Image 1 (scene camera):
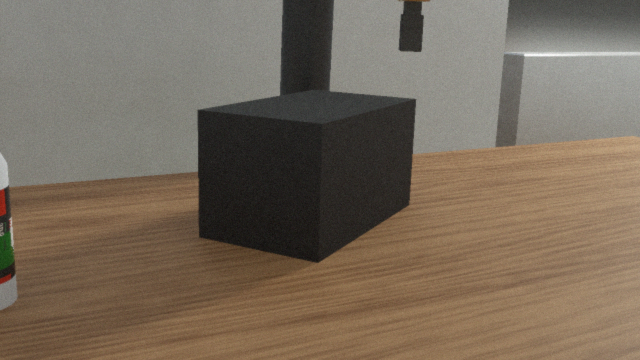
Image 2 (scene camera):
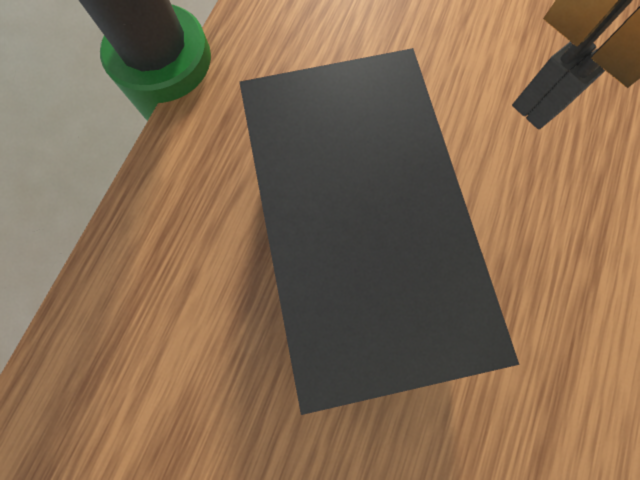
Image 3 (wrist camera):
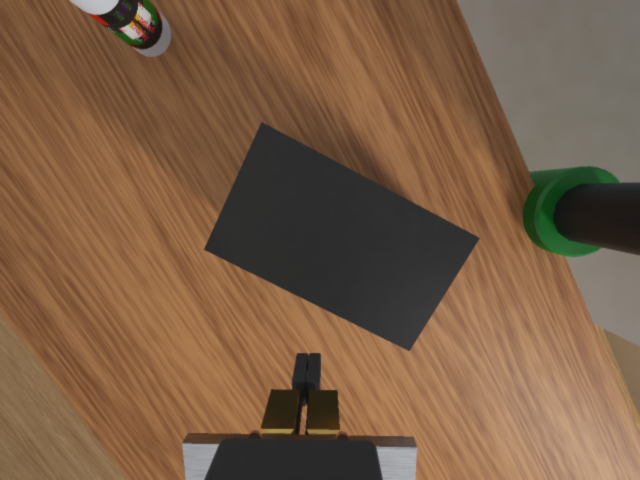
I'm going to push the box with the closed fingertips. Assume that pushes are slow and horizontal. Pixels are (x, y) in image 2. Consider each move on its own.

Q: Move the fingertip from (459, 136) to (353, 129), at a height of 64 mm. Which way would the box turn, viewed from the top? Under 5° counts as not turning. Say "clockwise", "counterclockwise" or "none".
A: counterclockwise

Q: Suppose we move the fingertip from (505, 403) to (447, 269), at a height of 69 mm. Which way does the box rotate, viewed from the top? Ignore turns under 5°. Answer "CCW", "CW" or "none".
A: CCW

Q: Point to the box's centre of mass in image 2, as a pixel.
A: (356, 233)
